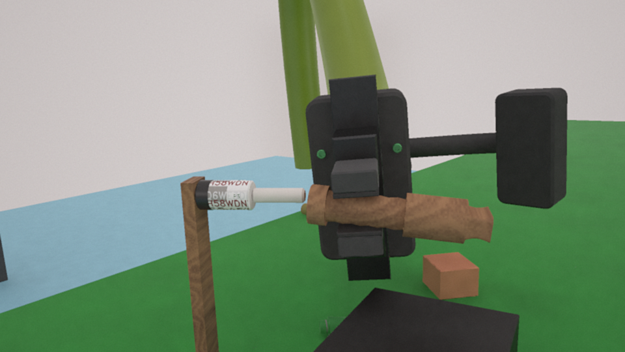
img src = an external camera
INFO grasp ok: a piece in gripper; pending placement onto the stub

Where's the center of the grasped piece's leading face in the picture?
[310, 203]
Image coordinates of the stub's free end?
[304, 195]
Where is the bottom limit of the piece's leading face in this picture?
[308, 223]
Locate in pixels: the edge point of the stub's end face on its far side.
[305, 195]
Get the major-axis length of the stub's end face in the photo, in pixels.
11 px
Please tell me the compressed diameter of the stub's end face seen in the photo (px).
2 px
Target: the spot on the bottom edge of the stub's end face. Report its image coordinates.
[304, 200]
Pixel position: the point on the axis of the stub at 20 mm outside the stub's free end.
[348, 195]
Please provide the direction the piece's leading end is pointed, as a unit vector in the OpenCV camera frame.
[-0.98, -0.10, 0.17]
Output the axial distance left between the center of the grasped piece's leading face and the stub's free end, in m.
0.0025 m
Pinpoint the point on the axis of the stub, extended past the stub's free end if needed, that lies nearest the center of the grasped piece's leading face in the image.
[310, 195]
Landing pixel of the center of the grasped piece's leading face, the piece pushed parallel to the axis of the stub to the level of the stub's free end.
[304, 203]
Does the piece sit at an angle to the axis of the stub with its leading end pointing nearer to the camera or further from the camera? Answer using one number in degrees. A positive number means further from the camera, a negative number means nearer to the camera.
0.4
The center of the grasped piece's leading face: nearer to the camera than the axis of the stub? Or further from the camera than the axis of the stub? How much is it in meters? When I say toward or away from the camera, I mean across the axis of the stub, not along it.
Unclear from this view: probably between 0.0050 m nearer and 0.0070 m further. A closer look or another angle would help.
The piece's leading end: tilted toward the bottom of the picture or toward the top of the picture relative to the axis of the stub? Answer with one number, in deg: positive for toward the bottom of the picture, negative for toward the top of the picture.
-5.9
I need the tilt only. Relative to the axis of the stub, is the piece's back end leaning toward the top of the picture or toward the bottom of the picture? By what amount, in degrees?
Down, 5.9 deg
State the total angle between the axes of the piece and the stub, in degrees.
5.9 deg
